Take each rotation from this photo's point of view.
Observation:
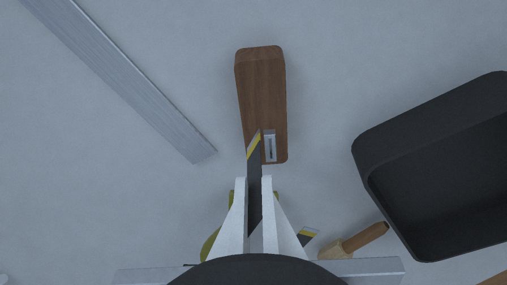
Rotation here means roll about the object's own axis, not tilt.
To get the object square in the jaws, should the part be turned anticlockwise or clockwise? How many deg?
Anticlockwise, 30.6 degrees
